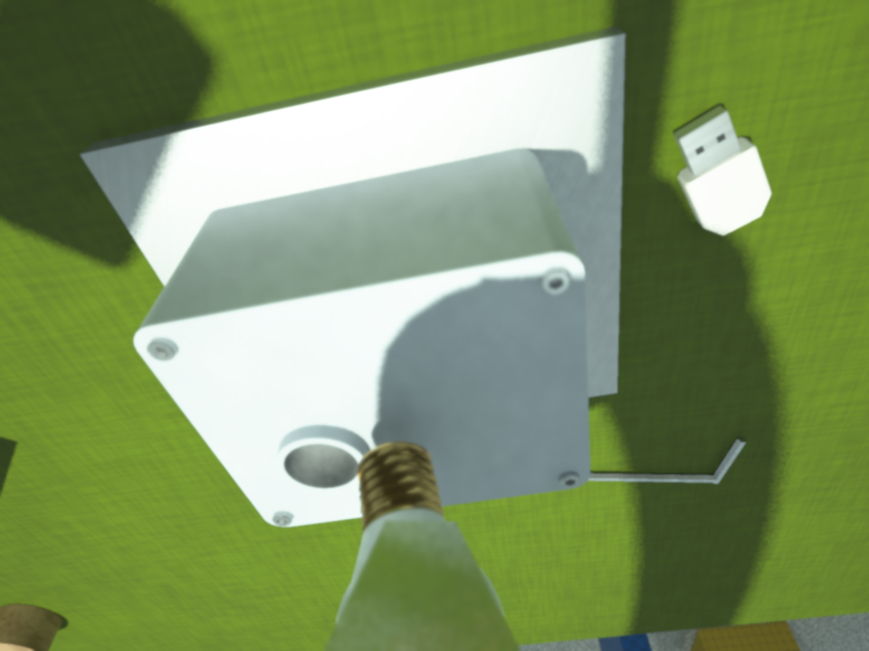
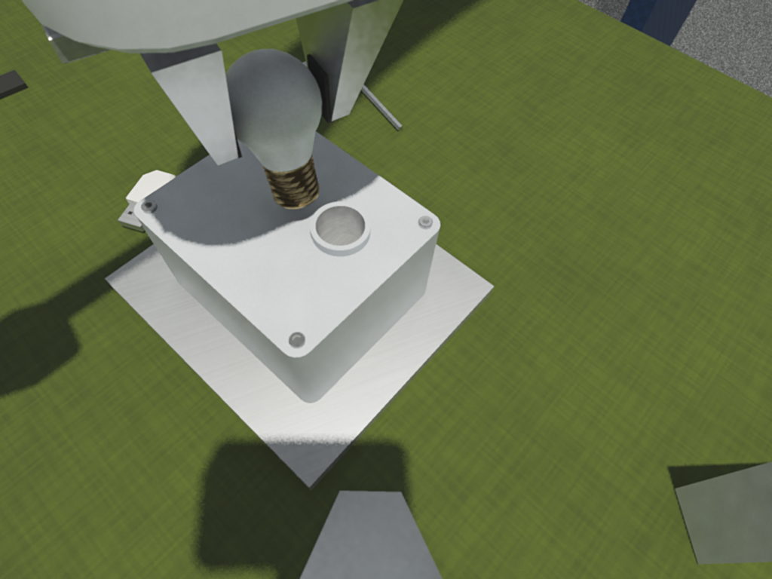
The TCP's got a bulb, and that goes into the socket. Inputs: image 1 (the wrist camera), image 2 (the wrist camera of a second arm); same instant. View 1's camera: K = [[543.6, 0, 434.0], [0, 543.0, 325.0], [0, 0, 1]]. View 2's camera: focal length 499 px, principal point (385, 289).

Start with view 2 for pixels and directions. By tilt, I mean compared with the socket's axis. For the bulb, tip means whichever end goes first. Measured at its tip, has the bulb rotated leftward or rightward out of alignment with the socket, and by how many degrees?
Rightward, 4.7°
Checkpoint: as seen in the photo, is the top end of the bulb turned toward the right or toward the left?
left
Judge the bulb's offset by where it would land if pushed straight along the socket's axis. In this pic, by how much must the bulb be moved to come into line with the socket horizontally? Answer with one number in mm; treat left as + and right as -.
-14 mm
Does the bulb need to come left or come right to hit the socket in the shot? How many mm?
Right, 14 mm
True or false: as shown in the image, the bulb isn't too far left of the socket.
False
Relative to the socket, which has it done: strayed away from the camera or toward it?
away
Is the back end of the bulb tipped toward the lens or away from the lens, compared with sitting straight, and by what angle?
Away from the lens, 7.9°
